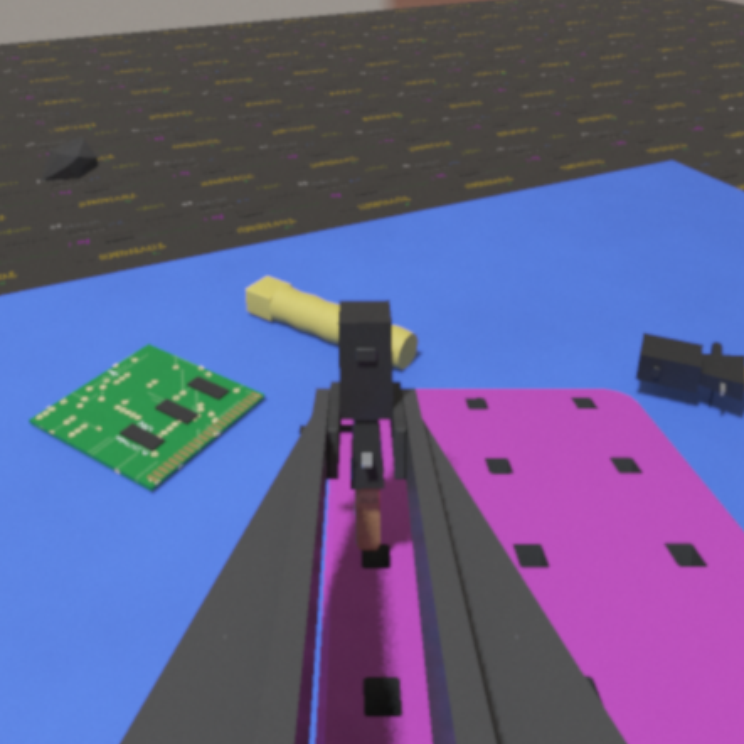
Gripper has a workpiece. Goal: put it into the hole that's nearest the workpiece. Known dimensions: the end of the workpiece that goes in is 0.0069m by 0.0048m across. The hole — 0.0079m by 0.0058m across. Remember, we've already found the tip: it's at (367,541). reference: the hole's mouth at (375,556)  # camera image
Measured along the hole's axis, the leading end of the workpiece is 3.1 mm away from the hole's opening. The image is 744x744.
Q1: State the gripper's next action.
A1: Shift the workpiece 1.5 mm right. Then push it straight in.
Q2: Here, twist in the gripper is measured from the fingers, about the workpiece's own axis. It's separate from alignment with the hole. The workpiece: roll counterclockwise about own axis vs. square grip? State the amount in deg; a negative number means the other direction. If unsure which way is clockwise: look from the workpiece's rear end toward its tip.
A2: 0.0
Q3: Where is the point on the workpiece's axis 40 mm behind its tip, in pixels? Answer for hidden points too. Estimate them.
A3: (365,342)
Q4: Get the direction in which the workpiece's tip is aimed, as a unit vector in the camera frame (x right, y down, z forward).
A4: [0.01, 0.98, 0.18]
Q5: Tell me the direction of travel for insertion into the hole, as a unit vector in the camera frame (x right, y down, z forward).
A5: [0.00, 0.98, 0.18]
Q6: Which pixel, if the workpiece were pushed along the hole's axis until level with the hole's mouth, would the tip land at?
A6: (367,556)
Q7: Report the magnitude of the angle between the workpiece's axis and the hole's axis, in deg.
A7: 0.8°
